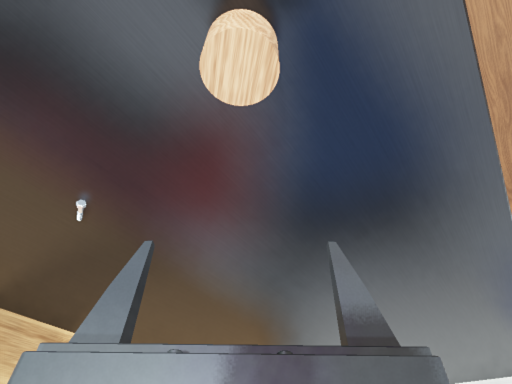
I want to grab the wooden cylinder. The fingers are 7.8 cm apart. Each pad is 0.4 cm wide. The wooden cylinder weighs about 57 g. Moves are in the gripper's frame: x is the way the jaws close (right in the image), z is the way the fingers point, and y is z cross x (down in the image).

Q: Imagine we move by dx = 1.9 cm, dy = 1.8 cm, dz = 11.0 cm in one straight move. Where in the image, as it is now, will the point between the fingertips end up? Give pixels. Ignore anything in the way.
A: (275, 132)

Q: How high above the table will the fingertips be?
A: 6.5 cm

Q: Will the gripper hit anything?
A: No

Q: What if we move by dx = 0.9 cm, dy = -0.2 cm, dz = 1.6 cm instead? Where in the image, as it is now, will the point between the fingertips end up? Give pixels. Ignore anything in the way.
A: (261, 213)

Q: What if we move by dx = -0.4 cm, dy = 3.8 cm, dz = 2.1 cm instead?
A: (237, 251)

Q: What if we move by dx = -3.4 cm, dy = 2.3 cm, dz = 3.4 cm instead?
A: (186, 216)

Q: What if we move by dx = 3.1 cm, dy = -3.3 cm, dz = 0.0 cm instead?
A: (318, 192)
